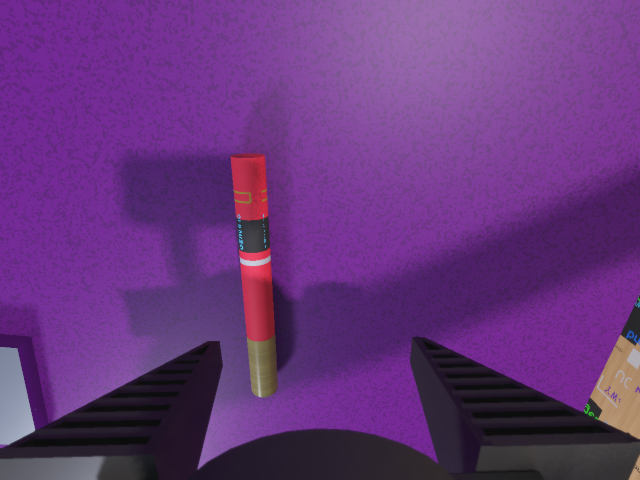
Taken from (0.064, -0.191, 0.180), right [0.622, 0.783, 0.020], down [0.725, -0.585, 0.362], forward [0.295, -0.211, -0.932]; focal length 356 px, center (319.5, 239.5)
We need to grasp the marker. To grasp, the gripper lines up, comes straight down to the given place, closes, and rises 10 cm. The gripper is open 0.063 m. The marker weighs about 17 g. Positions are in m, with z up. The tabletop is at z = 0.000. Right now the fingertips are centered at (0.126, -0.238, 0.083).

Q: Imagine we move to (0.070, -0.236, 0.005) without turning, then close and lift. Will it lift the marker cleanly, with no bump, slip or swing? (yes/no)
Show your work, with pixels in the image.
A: Open fingertips: (181, 173) and (310, 171)
Their height above the table: 0.005 m
Way in: clear.
The fingers overlap it by 0.011 m from their tips.
Width at the pads: 0.015 m
Once gripped, the pads press on it head-on.
Weight: about 17 g
Center of mass: (257, 287), 0.062 m horizontally from the middle of where it's gripped
The pads can hold that.
Answer: yes
